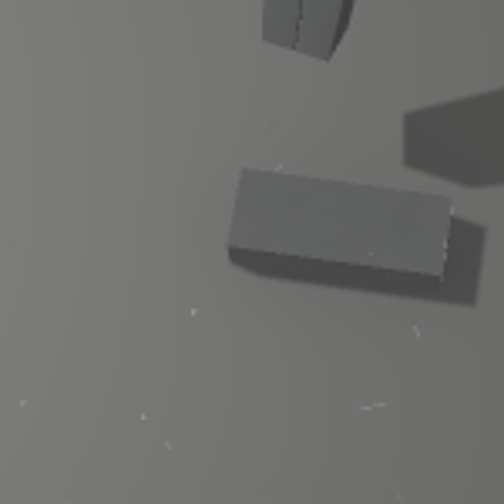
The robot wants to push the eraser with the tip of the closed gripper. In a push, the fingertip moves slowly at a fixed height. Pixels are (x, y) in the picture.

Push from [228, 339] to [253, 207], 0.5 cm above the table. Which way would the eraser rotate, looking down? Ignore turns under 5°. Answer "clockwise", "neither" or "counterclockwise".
clockwise

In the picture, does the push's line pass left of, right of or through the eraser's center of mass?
Left of it

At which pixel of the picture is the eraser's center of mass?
[340, 230]

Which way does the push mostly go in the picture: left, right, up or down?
up
